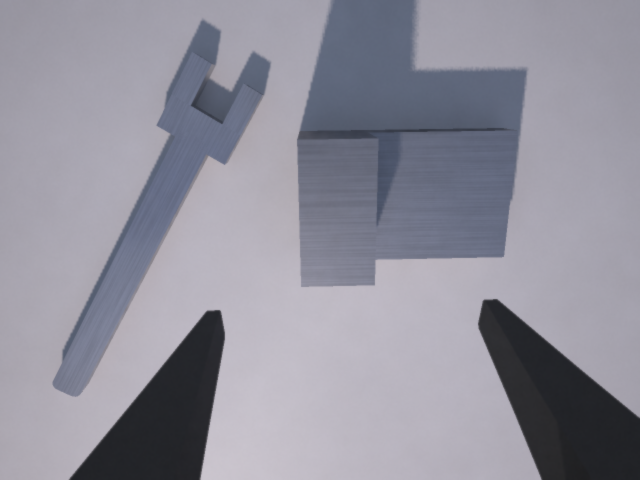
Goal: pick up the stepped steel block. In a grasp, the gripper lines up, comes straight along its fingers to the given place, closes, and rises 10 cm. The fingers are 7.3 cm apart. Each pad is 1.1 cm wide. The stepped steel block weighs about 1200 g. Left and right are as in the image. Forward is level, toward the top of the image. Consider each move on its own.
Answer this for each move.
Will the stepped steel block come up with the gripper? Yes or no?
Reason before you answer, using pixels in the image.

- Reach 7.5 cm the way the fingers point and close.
Open fingertips: [249, 200] and [422, 194]
Their height above the table: 3.4 cm
Way in: clear.
The fingers overlap it by 1.6 cm from their tips.
Width at the pads: 3.0 cm
Once gripped, the pads press on it head-on.
Weight: about 1200 g
Center of mass: [380, 198]
The pads can hold that.
Answer: Yes

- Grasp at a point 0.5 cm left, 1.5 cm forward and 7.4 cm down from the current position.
Open fingertips: [239, 209] and [410, 202]
Their height above the table: 3.3 cm
Way in: clear.
The fingers overlap it by 1.8 cm from their tips.
Width at the pads: 3.0 cm
Once gripped, the pads press on it head-on.
Weight: about 1200 g
Center of mass: [380, 198]
The pads can hold that.
Answer: Yes

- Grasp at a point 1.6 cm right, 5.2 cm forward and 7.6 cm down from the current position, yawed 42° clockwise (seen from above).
Open fingertips: [308, 55] and [440, 174]
Their height above the table: 3.1 cm
Way in: clear.
The fingers overlap it by 2.0 cm from their tips.
They meet a corner or a slope.
That's too steep for friction to hold.
Answer: No
